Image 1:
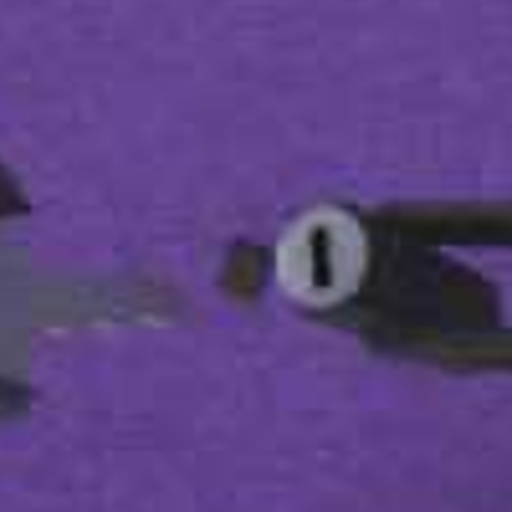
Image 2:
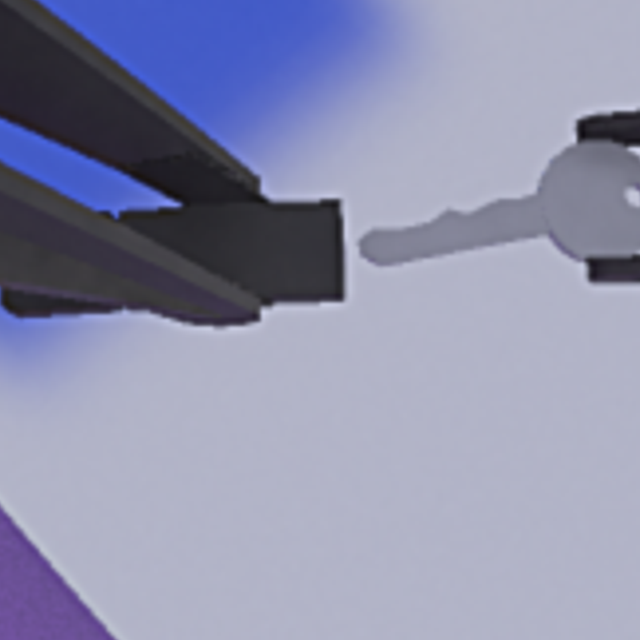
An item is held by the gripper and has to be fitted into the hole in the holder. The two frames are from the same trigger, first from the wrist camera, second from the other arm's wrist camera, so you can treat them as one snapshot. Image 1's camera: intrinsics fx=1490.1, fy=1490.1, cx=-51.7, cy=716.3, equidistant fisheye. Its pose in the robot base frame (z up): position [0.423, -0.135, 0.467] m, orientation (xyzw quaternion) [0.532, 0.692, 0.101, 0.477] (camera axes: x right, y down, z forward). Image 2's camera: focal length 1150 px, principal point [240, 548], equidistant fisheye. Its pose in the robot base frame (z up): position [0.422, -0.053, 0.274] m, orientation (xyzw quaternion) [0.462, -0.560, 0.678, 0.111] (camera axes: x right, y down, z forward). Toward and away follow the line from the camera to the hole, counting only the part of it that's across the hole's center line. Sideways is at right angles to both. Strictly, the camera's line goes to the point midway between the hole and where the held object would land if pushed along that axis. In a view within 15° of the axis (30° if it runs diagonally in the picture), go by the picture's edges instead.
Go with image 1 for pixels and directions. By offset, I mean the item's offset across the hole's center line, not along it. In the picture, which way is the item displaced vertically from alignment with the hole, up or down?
Down

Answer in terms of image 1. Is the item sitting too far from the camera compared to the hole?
Yes

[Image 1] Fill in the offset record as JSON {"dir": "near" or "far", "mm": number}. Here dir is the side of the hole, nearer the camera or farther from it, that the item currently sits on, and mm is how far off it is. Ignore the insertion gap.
{"dir": "far", "mm": 16.1}
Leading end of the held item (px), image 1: [179, 308]
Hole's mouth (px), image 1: [321, 257]
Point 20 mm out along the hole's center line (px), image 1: [237, 220]
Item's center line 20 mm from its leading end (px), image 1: [88, 305]
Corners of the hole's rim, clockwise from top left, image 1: [309, 229], [328, 225], [332, 286], [313, 289]
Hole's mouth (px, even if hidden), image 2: [342, 251]
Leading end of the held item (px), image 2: [359, 248]
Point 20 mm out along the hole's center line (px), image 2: [475, 248]
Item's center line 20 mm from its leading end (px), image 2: [474, 225]
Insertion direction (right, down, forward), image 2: [-1.00, 0.03, 0.06]
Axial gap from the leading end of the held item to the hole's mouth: 3.7 mm
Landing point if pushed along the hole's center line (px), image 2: [337, 248]
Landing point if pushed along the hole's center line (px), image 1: [195, 313]
